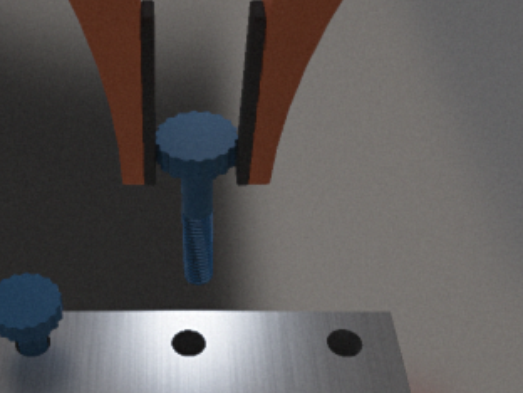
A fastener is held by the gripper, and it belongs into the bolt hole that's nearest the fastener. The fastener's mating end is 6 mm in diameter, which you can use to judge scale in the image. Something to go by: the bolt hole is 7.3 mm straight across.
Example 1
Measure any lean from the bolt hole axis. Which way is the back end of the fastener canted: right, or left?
It's canted left.

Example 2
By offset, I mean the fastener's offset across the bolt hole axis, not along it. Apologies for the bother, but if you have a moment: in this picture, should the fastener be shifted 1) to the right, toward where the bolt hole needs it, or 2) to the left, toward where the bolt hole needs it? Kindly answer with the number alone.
2

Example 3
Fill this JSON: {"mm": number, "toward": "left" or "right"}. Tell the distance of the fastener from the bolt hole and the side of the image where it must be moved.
{"mm": 1.3, "toward": "left"}

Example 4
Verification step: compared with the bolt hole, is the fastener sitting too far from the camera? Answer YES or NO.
YES
